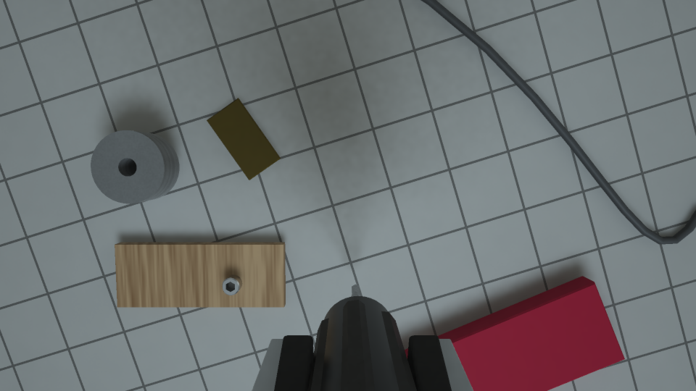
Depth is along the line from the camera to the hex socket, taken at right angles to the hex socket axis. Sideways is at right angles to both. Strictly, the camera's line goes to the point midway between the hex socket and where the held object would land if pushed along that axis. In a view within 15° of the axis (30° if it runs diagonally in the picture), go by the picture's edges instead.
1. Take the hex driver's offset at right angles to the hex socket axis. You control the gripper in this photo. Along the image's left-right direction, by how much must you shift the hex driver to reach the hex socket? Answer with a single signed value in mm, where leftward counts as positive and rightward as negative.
+44.1 mm
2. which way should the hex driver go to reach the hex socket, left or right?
left
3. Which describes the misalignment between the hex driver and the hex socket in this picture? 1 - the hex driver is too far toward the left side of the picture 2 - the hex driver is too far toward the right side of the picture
2
